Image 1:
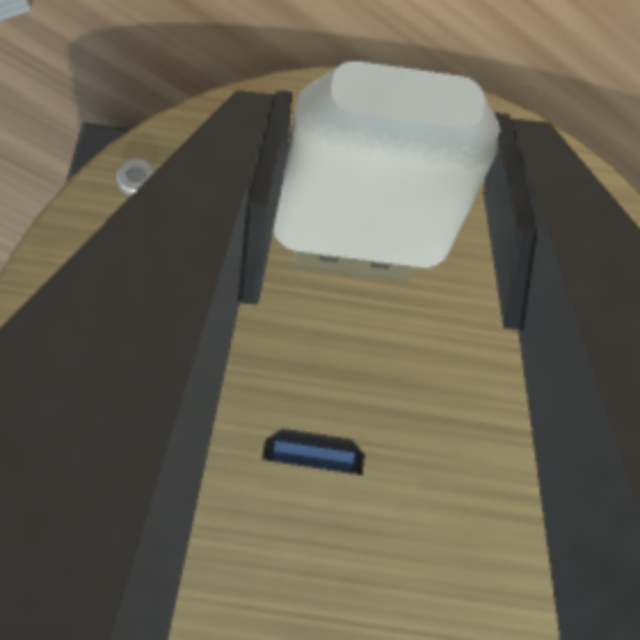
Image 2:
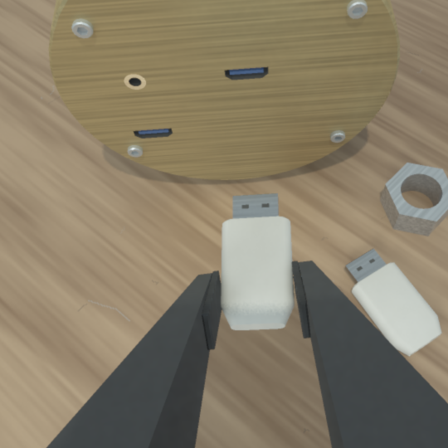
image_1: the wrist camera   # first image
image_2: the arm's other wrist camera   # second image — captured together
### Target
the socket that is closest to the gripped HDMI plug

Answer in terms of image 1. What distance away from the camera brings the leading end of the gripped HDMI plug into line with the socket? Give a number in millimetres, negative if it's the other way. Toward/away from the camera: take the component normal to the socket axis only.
-12.5
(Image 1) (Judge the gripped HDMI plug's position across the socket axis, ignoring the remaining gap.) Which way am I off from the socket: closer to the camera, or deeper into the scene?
Deeper into the scene.
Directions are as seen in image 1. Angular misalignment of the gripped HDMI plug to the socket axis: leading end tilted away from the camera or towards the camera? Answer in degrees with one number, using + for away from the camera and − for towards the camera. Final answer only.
-1
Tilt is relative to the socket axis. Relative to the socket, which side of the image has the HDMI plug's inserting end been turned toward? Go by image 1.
Left
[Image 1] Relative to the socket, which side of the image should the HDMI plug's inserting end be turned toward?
Right
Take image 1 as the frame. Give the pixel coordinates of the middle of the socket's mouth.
(314, 450)
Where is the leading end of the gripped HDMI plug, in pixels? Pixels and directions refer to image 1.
(351, 259)
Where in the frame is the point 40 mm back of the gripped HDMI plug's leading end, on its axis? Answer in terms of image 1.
(406, 101)
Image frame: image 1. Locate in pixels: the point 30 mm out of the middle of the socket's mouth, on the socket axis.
(330, 385)
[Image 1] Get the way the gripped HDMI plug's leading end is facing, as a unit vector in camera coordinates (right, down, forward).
[-0.17, 0.55, 0.82]
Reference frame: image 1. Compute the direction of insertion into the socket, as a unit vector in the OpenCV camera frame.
[-0.12, 0.54, 0.83]
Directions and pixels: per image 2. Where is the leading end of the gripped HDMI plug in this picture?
(255, 197)
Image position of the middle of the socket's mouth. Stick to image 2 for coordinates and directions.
(246, 73)
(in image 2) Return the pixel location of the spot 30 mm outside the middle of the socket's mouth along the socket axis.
(251, 147)
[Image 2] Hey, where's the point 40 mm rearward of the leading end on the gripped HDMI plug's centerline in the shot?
(257, 321)
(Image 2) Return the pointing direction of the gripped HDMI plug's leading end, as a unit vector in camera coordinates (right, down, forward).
[-0.02, -0.89, 0.45]
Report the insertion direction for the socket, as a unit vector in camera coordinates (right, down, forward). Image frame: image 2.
[-0.06, -0.88, 0.47]
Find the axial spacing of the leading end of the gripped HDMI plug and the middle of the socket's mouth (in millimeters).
40.1 mm
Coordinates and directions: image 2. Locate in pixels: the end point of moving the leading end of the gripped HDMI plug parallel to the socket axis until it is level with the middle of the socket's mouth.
(249, 99)
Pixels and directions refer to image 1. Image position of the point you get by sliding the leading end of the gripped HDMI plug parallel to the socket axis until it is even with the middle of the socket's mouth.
(327, 363)
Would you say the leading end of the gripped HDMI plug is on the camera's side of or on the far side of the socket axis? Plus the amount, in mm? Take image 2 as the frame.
far side, 12.6 mm
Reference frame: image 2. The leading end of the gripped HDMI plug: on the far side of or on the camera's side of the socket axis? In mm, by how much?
far side, 12.6 mm
